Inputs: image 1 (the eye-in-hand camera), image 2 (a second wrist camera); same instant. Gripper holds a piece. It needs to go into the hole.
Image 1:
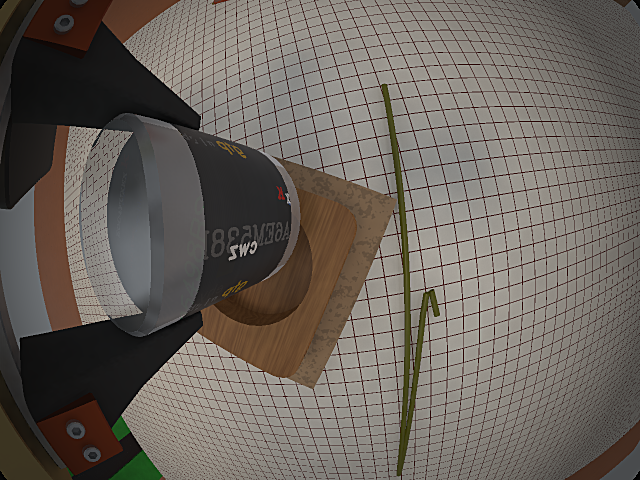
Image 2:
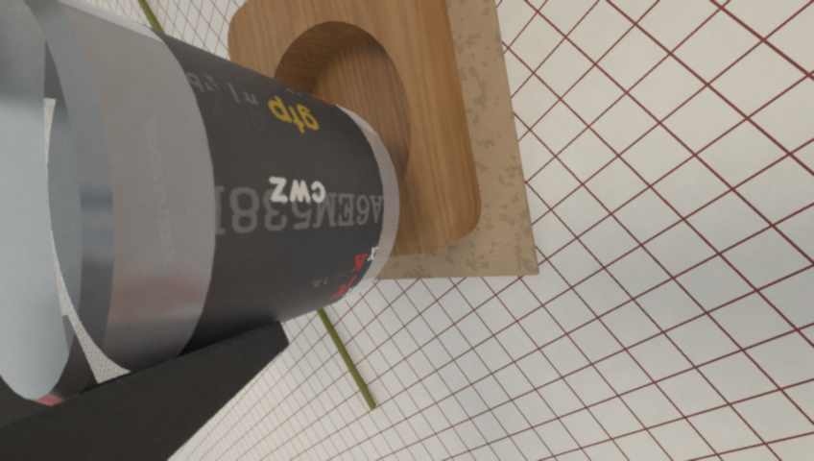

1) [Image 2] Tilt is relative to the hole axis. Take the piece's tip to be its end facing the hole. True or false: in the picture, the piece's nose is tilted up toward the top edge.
False

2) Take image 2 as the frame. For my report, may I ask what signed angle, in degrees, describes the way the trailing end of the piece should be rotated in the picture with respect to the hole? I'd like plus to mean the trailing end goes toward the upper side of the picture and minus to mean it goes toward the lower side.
-8°

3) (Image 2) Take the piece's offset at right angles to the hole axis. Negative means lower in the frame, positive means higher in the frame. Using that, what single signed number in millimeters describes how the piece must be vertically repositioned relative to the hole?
+22.8 mm

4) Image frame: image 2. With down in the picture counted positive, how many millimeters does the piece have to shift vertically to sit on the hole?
-22.8 mm

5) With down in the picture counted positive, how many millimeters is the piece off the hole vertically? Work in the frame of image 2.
22.8 mm

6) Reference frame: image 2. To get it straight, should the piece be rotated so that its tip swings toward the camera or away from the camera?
Toward the camera

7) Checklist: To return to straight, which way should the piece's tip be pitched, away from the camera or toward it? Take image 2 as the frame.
The tip should be pitched 6° toward the camera.

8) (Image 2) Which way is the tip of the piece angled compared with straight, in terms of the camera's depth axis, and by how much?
Away from the camera, 6°

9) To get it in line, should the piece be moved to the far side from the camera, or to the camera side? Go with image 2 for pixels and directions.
To the far side from the camera, 7.9 mm.

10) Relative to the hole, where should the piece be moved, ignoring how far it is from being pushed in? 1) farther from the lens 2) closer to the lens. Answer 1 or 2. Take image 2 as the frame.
1

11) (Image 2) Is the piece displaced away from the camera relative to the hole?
No
